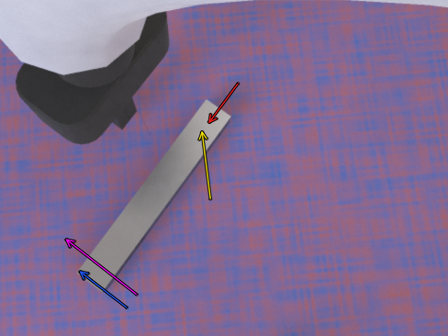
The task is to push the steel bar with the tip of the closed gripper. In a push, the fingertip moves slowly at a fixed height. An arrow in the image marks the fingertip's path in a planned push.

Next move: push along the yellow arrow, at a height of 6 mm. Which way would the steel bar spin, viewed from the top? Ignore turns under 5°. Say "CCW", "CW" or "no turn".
CCW
